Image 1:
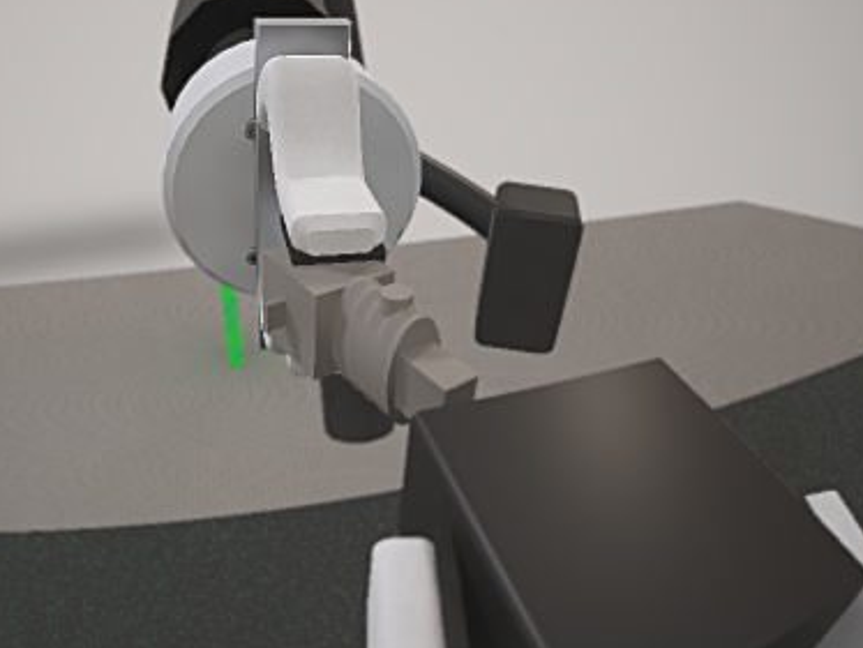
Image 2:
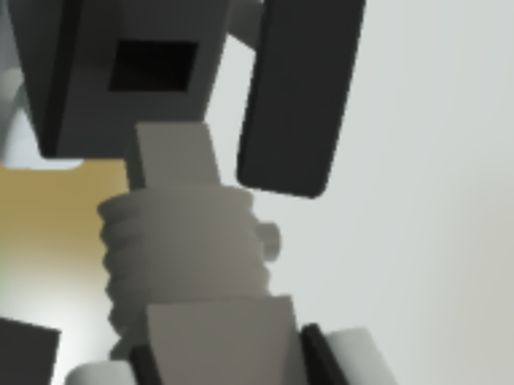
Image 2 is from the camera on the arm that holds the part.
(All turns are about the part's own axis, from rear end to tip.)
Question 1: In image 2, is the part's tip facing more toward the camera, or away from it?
Away
